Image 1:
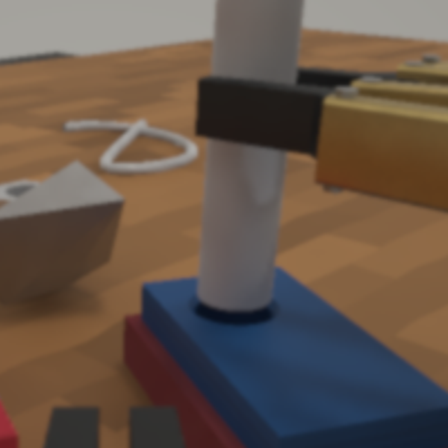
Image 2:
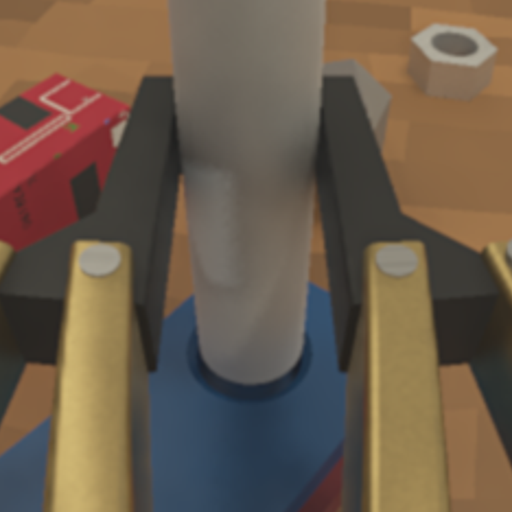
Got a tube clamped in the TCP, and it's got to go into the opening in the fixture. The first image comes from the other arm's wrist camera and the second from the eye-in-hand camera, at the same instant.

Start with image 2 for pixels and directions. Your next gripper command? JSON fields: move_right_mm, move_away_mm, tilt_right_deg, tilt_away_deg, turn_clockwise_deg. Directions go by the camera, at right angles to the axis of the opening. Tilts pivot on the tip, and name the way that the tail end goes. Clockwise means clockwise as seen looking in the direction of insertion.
{"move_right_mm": -0.3, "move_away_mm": -0.3, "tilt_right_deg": 0, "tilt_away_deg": 0, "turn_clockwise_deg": 0}
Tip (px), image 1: [234, 295]
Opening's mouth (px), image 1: [233, 305]
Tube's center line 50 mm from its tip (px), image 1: [249, 121]
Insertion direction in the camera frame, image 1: [0.00, 0.88, 0.47]
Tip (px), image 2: [251, 341]
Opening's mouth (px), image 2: [249, 350]
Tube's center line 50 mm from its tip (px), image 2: [248, 163]
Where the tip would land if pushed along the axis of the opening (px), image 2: [251, 349]
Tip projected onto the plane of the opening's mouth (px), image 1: [233, 305]
